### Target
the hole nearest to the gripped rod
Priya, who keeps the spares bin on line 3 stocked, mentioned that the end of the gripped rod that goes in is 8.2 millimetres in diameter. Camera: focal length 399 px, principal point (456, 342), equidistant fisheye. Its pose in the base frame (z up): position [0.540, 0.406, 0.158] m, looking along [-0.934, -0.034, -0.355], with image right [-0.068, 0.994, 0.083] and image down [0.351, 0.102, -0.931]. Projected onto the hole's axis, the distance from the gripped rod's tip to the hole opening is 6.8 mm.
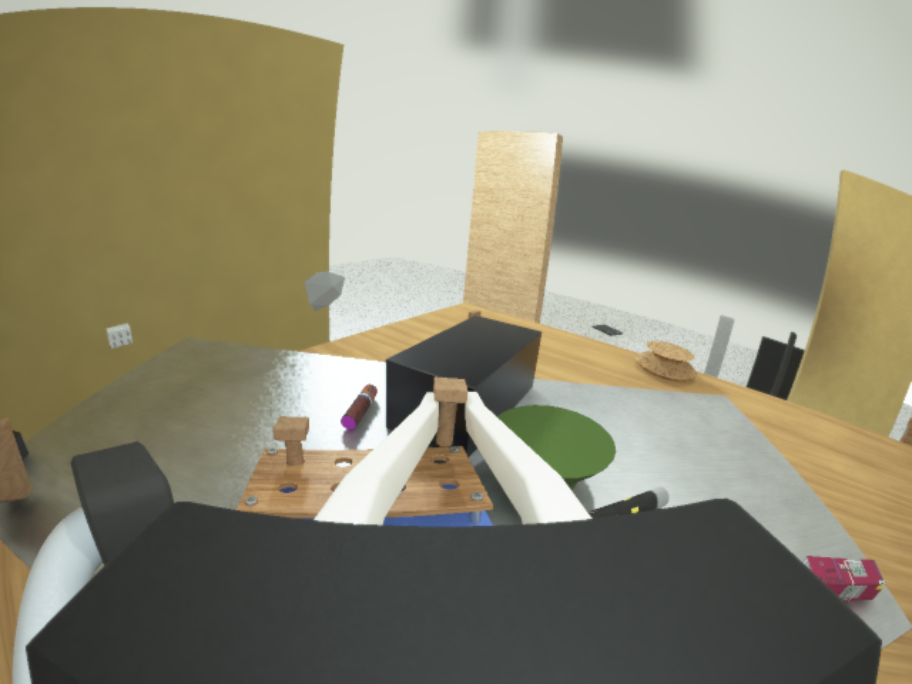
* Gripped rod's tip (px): (444, 444)
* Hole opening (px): (439, 459)
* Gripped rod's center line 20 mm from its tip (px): (447, 408)
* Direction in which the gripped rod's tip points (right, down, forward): [-0.10, 0.96, 0.27]
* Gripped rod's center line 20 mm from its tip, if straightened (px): (445, 407)
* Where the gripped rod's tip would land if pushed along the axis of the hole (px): (443, 456)

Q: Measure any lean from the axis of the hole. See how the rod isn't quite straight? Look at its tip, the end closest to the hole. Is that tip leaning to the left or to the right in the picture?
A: Left

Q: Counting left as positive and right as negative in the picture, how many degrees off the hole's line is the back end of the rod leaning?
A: -3°

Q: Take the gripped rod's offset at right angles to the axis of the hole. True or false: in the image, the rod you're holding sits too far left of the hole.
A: False

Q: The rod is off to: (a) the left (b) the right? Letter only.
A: b

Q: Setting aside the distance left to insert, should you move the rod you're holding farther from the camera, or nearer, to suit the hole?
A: Nearer

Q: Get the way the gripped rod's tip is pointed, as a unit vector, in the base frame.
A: [0.09, -0.02, -1.00]

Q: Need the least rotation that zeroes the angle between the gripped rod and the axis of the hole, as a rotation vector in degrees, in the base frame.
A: [4, -4, 0]

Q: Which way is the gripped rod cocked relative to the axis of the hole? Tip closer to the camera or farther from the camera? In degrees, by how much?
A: 5 degrees farther

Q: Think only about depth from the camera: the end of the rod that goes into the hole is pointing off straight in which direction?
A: Away from the camera

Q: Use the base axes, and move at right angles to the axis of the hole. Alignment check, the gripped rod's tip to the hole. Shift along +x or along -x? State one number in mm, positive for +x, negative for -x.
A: +3.1

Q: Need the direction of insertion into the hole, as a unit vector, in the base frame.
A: [0.16, 0.05, -0.99]
